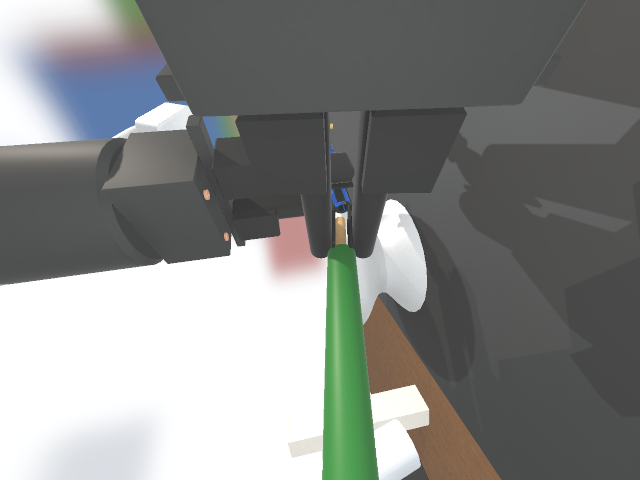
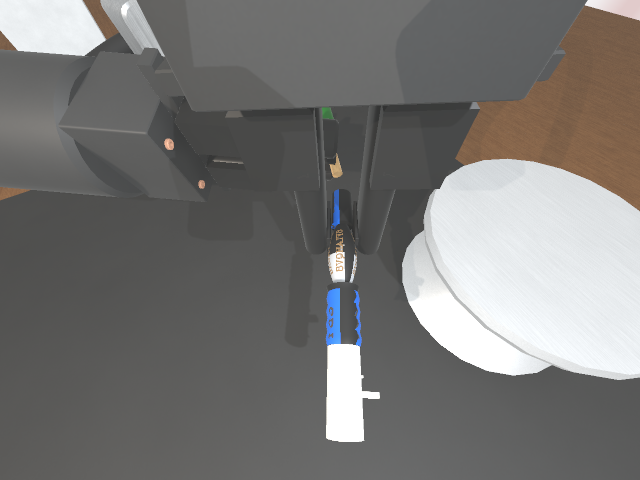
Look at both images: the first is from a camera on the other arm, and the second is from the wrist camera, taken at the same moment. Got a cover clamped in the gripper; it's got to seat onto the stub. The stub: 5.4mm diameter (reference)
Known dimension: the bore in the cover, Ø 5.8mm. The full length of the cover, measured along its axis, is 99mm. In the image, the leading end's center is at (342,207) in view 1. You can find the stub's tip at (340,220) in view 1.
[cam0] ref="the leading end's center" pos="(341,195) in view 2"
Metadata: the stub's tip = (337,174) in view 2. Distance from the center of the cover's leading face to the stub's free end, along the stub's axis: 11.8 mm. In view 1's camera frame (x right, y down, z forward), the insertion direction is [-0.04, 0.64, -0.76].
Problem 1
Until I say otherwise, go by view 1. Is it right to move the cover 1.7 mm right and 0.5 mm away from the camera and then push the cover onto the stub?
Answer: Not yet. That move goes the wrong way. Tilt the cover's back end 11.4° right and 14.8° away from the camera, pivoting on its leading end. Move the cover 1.7 mm left and 0.5 mm away from the camera. Then push it straight on.
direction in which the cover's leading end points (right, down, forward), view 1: [0.18, 0.79, -0.58]
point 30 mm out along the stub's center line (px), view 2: (351,225)
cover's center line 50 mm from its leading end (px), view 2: (342,286)
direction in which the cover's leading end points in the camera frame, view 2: [0.04, -0.85, 0.53]
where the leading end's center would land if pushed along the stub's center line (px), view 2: (336,176)
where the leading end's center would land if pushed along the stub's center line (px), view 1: (343,219)
